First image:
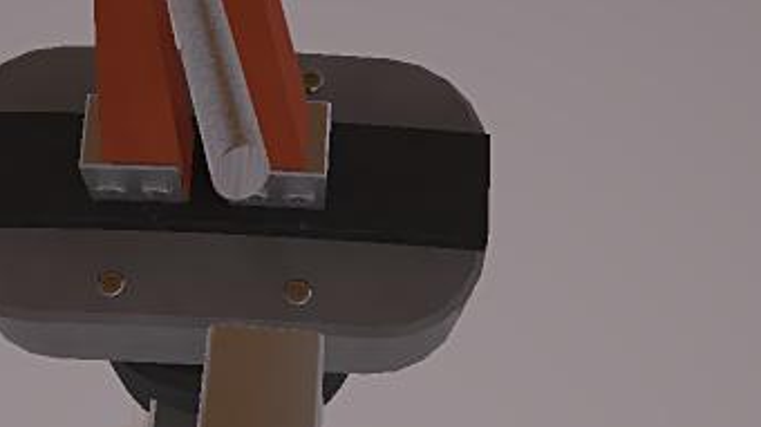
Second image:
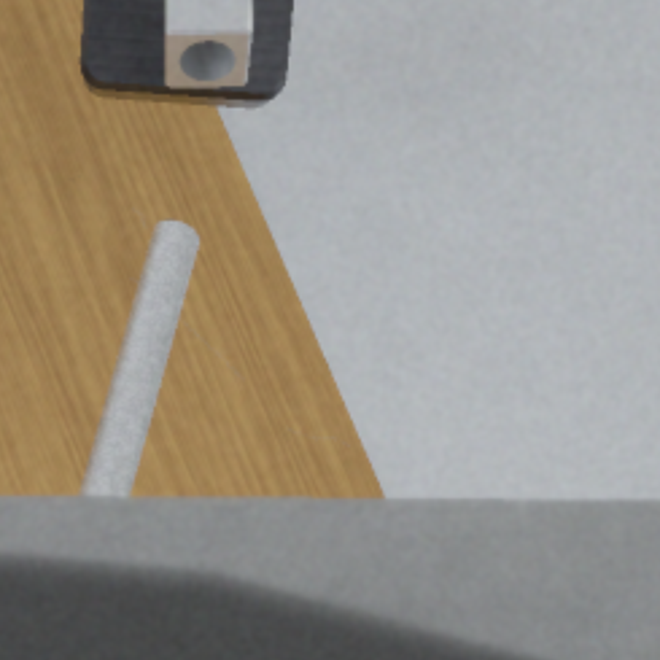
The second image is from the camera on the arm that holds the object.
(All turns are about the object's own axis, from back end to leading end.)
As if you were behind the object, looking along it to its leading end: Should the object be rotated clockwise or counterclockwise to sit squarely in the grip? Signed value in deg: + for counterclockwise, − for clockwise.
-4
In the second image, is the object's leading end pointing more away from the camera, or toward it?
away
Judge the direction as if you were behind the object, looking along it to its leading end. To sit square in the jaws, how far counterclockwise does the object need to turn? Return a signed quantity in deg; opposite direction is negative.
-4
